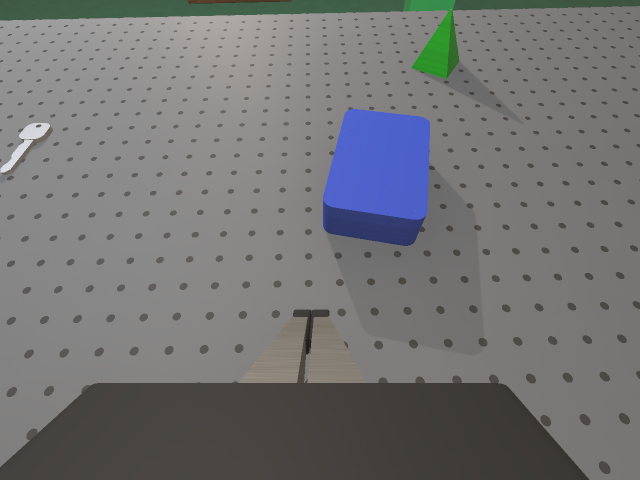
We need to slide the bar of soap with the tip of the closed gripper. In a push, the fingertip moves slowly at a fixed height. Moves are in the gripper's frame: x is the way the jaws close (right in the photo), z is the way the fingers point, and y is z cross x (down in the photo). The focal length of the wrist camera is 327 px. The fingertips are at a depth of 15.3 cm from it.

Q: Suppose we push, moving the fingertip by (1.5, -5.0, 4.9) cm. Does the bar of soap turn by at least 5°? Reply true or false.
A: true

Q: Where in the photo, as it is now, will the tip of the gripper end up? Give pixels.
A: (338, 200)

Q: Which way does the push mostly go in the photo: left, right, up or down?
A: up

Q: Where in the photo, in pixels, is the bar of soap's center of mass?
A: (378, 172)

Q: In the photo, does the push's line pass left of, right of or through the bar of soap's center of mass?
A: Left of it
